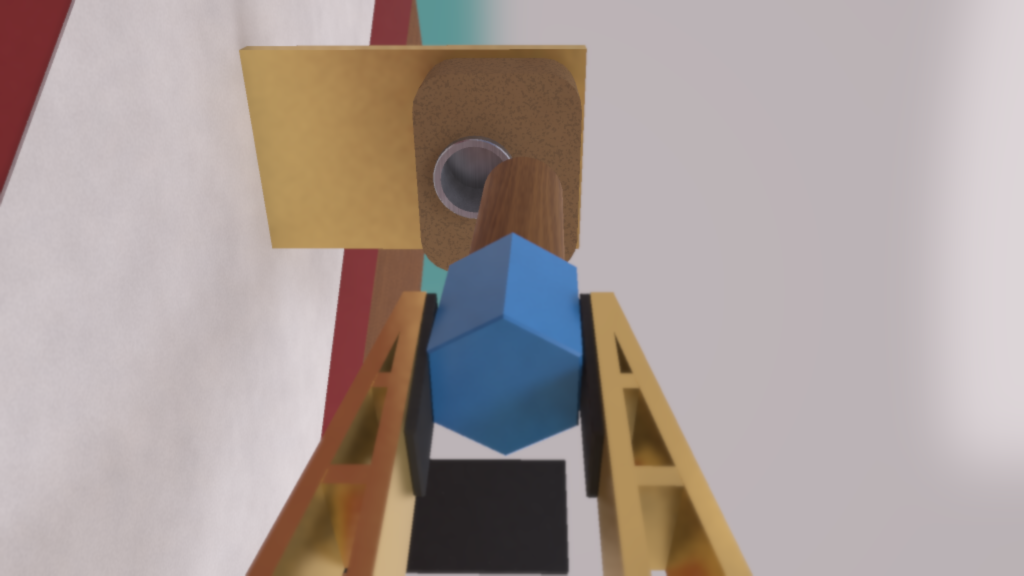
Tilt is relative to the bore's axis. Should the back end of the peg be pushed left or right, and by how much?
Right, 1.6°

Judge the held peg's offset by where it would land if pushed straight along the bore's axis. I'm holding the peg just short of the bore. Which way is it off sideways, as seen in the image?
Right.

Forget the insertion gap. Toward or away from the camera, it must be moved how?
Away from the camera

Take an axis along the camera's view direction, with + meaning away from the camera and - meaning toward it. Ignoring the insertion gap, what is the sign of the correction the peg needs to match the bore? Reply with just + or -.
+

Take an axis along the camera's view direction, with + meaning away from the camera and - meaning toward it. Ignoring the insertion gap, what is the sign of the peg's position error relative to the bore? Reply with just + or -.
-

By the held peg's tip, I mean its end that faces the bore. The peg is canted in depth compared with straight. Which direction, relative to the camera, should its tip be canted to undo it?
Away from the camera

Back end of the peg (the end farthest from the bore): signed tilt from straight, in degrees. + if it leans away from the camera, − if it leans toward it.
1.9°
